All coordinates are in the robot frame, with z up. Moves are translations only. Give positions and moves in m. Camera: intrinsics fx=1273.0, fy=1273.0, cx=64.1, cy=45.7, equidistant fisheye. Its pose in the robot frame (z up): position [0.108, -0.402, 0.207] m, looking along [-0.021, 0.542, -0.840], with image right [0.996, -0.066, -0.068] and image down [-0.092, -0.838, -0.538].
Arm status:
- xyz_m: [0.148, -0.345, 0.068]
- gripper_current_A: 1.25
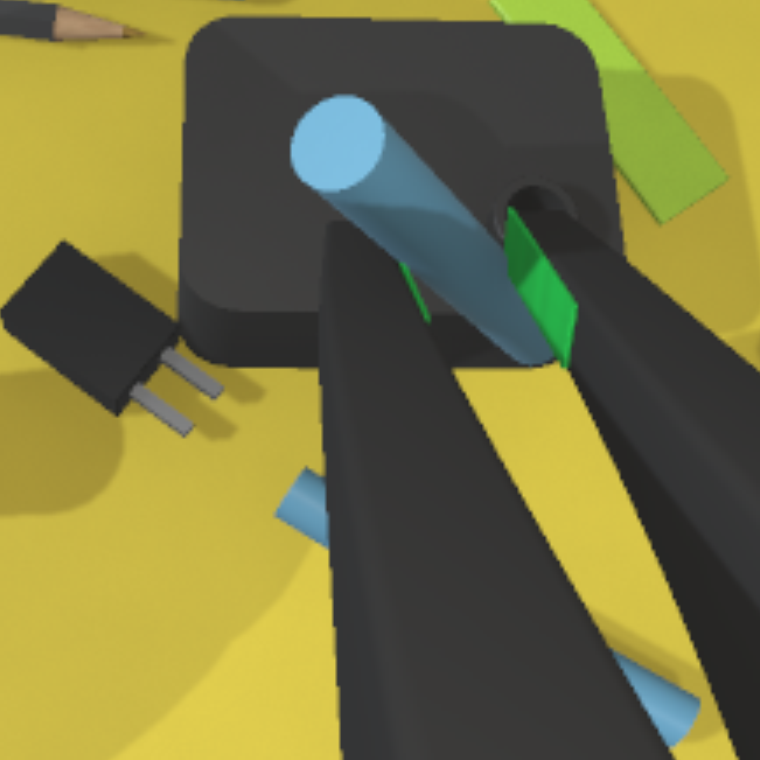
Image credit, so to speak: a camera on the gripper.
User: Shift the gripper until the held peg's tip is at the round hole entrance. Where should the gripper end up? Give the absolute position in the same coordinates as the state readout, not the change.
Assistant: [0.154, -0.325, 0.064]
